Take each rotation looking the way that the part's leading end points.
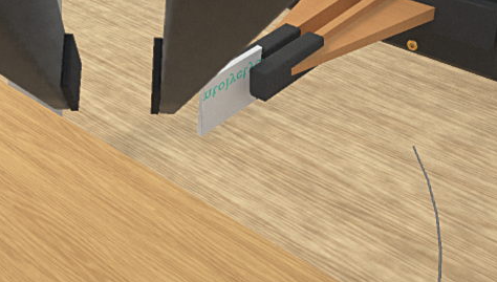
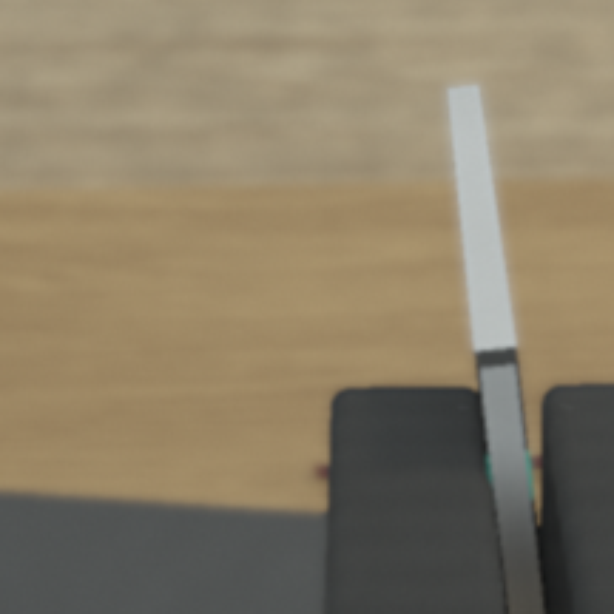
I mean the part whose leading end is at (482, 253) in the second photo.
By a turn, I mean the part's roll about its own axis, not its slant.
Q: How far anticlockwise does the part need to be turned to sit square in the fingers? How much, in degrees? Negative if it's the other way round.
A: -6

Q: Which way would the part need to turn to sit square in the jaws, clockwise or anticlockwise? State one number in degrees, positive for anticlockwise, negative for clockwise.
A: -6
